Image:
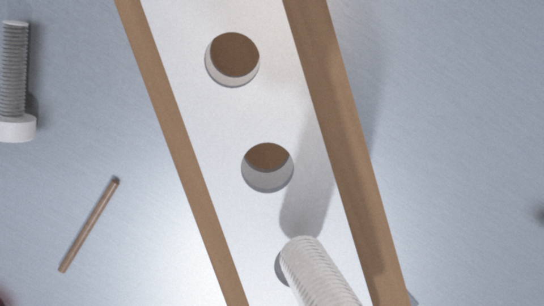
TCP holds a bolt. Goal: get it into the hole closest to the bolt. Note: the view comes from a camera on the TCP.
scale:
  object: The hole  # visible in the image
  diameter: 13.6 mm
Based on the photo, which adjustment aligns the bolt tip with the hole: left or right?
Left
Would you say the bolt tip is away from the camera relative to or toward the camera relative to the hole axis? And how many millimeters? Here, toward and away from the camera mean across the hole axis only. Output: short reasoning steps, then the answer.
Tip at [301, 256], hole at [299, 266]
Gap along the axis ≈ 7.6 mm
Pushed straight in, it lands at [299, 243]
Its miss has a component of 21.9 px toward the camera
Scale that way ≈ 3.48 px/mm
Offset = 21.9 / 3.48 = 6.3 mm
So: Toward, 6.3 mm
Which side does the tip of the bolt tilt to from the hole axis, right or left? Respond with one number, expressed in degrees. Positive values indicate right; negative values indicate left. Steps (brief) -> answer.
Tip at [301, 256]
20 mm back along its center line: [323, 294]
If it were straight, that would be at [307, 295]
The difference has a component of 15.6 px right
At about 4.56 px/mm, that's 15.6 / 4.56 = 3.4 mm
Its rear end leans asin(3.4 / 20) = 10° that way, so its tip points left
So: -10
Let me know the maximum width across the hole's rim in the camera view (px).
51 px
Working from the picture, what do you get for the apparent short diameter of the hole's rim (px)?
46 px
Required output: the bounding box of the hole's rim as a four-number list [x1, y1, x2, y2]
[274, 242, 324, 289]
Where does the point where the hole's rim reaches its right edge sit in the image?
[324, 262]
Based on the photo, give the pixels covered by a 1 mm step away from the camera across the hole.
3.4
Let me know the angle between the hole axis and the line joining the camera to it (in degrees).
26°
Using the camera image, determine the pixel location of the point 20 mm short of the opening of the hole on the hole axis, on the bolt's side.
[305, 304]
